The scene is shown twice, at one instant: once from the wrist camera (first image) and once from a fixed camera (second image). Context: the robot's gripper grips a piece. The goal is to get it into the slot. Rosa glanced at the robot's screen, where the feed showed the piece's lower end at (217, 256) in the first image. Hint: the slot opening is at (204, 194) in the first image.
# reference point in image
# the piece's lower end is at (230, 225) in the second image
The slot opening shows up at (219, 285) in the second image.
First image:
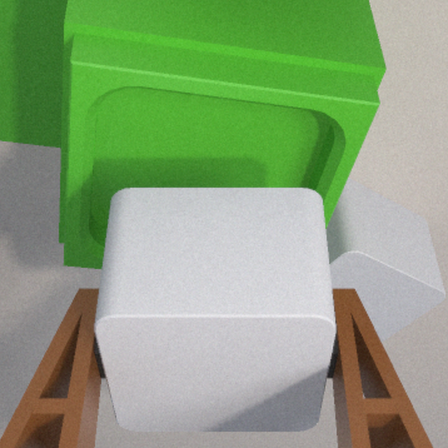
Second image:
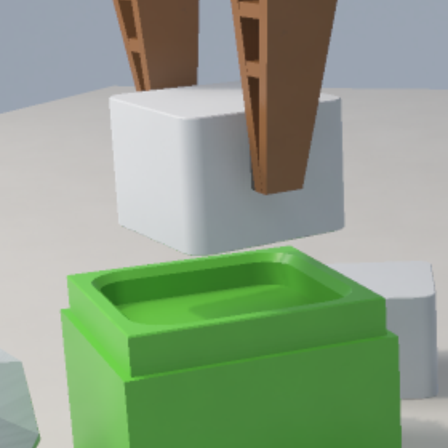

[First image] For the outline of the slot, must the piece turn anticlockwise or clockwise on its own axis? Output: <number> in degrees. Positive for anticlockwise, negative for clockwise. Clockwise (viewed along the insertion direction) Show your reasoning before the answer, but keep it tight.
Across its leading end, its midline runs from (120, 256) to (315, 256)
Matched to the slot, that would run from (120, 244) to (312, 268)
So it's rolled about 11° anticlockwise
Final answer: -11

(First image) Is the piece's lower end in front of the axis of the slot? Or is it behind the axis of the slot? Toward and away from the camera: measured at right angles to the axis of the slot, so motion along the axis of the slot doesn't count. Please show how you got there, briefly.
The first image: leading end at (217, 256), slot at (204, 194)
The second image: leading end at (230, 225), slot at (219, 285)
Let g be the gap along the axis, d the offset away from the first image's camera, and s the offset to the right in the first image
s ≈ 2.5 mm
In the first image it looks 13.3 mm out along the axis: 0.71 g + 0.7 d - 0.01 s = 13.3
In the second image it looks 3.7 mm across the axis (right is positive): 0.88 d - 0.47 s = 3.7
Solving: g = 13.3 mm, d = 5.5 mm
Final answer: behind

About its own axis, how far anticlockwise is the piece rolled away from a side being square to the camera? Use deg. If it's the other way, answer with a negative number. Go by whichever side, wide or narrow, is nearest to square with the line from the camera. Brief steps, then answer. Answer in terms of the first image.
Across its leading end, its midline runs from (120, 256) to (315, 256)
Square to the camera, that would run from (120, 255) to (315, 258)
So it's rolled about 1° anticlockwise
Final answer: 1

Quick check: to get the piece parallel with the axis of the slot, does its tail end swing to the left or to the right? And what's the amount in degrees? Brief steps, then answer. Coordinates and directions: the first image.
Leading end at (217, 256)
30 mm back along its center line: (216, 377)
If it were straight, that would be at (221, 378)
The difference has a component of 5.1 px to the left
At about 5.29 px/mm, that's 5.1 / 5.29 = 1.0 mm
Its tail end leans asin(1.0 / 30) = 2° that way, so its leading end points to the right
Final answer: right, 2°

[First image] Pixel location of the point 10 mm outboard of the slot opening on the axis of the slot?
(205, 228)

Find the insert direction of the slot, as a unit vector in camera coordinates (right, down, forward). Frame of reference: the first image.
[-0.03, -0.79, 0.61]

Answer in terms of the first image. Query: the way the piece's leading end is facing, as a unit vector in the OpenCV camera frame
[0.00, -0.78, 0.62]

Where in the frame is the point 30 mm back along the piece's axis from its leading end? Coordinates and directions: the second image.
(224, 99)

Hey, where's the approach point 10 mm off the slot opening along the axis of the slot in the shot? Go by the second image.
(216, 244)

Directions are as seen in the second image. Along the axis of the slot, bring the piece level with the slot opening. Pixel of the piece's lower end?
(234, 279)

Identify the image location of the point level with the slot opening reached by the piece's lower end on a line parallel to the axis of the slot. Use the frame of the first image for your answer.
(216, 211)

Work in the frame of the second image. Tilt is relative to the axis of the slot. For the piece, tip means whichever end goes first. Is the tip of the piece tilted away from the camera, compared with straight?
Yes

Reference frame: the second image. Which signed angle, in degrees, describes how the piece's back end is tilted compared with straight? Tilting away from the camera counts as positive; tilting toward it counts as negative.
-2°
